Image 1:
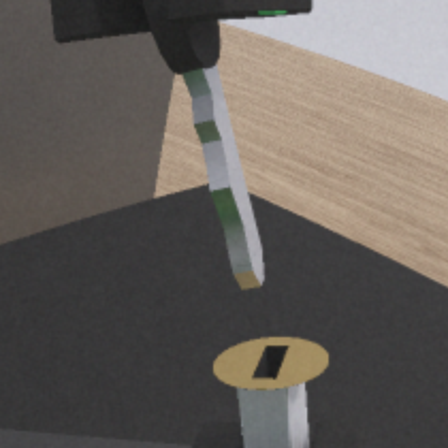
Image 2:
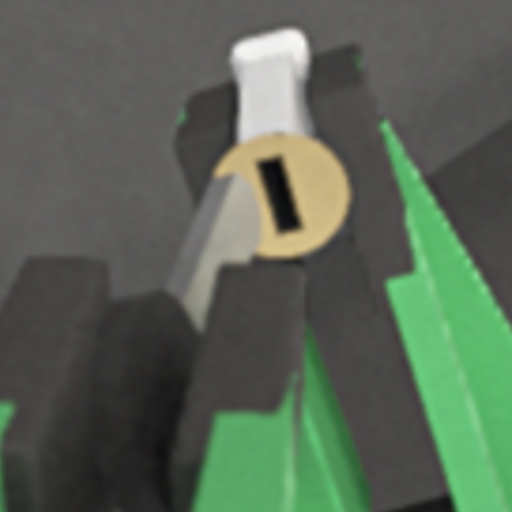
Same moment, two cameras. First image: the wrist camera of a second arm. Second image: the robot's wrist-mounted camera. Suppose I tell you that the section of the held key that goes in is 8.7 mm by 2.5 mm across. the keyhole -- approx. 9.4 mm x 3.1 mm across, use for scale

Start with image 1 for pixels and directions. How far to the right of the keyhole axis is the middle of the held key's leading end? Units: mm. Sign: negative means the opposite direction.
-1.4
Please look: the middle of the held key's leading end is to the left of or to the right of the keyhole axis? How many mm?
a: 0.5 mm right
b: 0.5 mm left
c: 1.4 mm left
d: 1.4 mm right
c
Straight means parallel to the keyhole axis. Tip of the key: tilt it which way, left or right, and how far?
9° to the left
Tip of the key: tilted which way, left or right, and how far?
9° to the right
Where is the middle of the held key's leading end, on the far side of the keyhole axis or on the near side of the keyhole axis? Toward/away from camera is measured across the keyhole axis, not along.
Far side
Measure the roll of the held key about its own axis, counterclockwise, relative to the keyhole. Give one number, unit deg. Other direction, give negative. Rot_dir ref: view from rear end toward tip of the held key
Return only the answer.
4
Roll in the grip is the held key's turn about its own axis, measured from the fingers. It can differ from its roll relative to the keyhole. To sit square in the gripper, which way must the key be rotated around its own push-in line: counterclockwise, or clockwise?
It must be rotated clockwise, by 19 degrees.
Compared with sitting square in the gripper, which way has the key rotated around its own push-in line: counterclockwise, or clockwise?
It has rotated counterclockwise, by 19 degrees.
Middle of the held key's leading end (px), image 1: (253, 284)
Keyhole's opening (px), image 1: (270, 362)
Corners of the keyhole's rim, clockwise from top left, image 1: (265, 345), (289, 346), (276, 379), (251, 379)
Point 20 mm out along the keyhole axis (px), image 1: (259, 209)
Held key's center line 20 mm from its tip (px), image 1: (214, 133)
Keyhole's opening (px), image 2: (279, 195)
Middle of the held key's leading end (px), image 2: (244, 198)
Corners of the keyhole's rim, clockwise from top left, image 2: (254, 160), (282, 153), (304, 229), (277, 236)
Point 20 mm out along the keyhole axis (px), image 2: (279, 282)
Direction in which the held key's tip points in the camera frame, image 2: [0.13, -0.56, 0.82]
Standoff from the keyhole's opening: 8.8 mm
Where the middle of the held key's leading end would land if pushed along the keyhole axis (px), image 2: (246, 164)
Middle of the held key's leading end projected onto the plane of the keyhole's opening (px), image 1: (258, 346)
